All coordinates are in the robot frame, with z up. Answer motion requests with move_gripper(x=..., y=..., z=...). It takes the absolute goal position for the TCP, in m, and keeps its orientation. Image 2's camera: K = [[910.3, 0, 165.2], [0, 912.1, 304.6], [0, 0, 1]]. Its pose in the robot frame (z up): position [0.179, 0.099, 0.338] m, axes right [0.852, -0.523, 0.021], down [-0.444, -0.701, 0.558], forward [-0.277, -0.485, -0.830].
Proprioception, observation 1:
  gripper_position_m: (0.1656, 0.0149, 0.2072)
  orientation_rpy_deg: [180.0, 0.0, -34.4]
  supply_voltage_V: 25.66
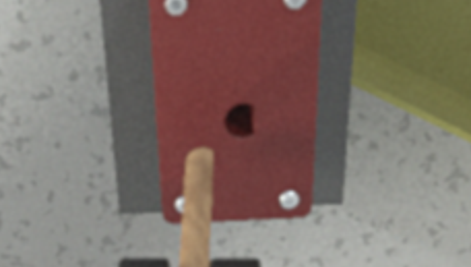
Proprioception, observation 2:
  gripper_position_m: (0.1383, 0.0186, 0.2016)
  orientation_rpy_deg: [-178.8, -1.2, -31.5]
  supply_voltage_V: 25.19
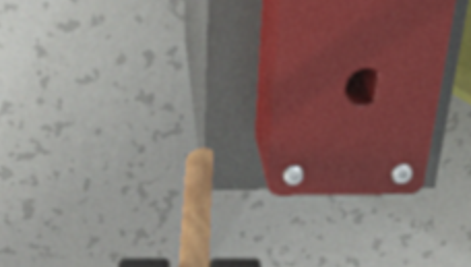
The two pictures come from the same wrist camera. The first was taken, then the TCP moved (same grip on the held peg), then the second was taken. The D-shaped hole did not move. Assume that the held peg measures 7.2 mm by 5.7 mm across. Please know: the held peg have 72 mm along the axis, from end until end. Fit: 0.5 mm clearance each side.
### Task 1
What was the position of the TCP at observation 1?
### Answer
(0.1656, 0.0149, 0.2072)
